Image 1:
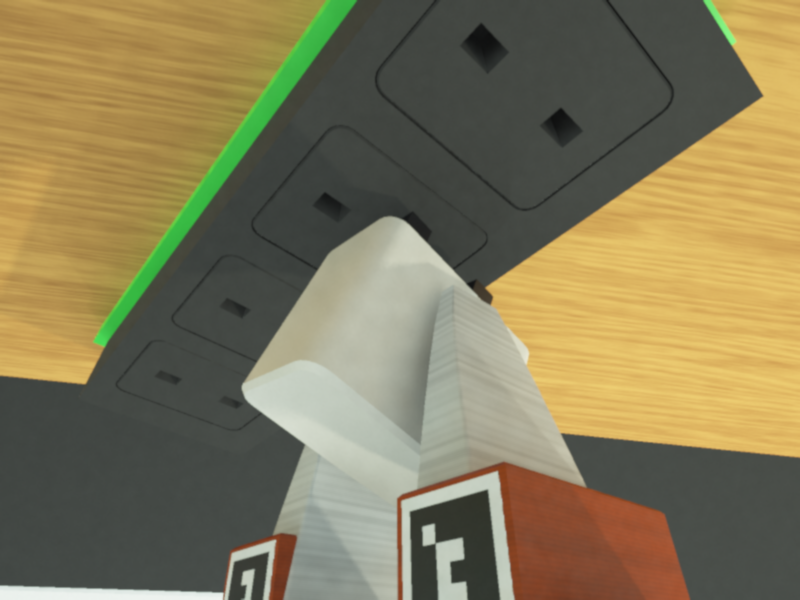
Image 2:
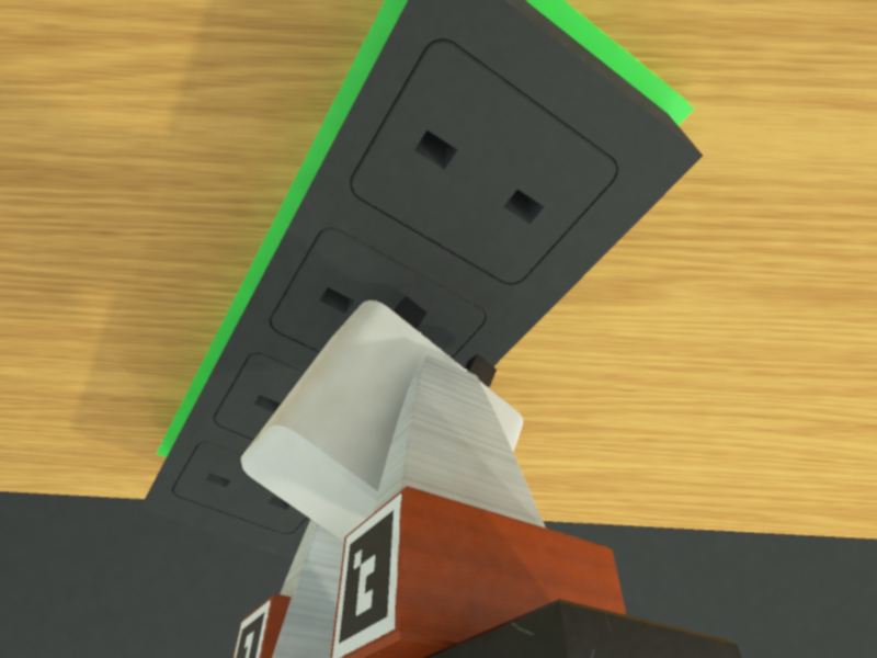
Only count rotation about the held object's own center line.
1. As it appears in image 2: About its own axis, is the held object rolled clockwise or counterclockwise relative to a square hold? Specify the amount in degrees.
Clockwise, 3 degrees
